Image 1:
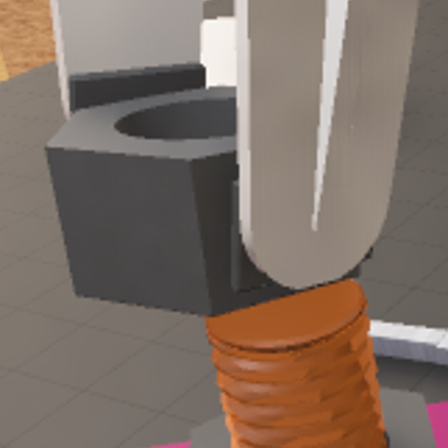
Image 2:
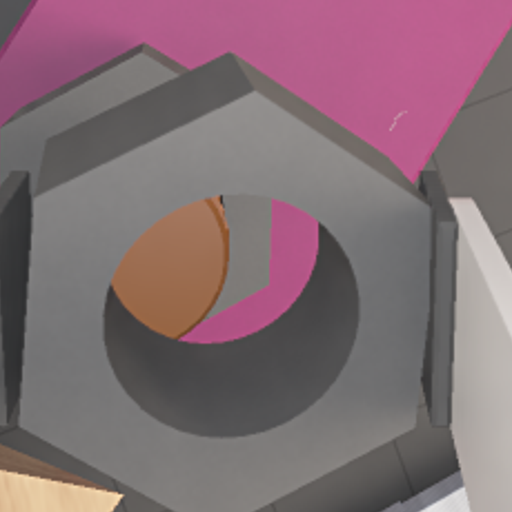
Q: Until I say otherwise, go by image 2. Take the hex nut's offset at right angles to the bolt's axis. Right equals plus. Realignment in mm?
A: -9.3 mm
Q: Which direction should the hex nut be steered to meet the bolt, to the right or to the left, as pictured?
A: It should be steered to the left.
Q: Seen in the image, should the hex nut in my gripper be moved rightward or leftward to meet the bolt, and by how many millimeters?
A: Leftward, 9.3 mm
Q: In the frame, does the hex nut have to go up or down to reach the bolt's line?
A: It has to go down in the frame.
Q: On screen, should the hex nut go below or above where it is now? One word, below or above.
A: below
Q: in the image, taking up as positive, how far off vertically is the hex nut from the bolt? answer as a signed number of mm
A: +3.0 mm
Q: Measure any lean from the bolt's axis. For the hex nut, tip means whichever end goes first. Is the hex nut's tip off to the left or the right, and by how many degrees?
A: The left, 3°
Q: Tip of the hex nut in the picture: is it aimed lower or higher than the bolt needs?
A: higher
